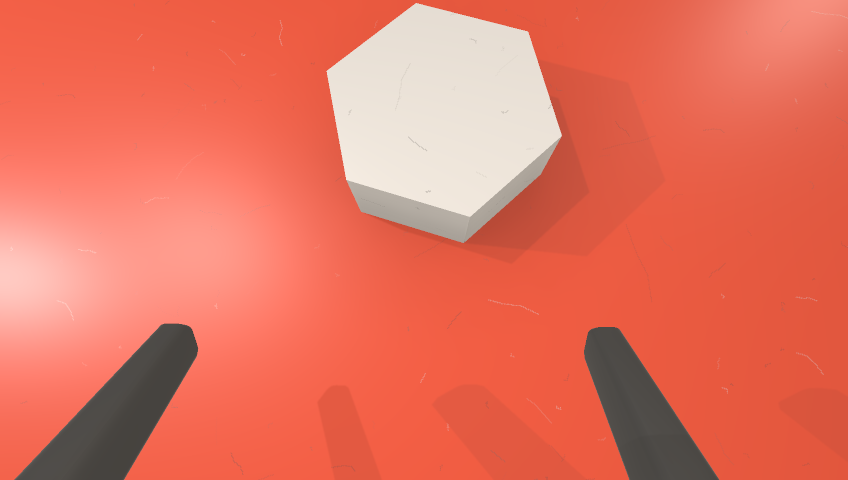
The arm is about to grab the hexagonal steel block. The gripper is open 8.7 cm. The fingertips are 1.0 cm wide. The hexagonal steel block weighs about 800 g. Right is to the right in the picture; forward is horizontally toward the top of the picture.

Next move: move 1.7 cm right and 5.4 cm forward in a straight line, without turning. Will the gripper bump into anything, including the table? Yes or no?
No
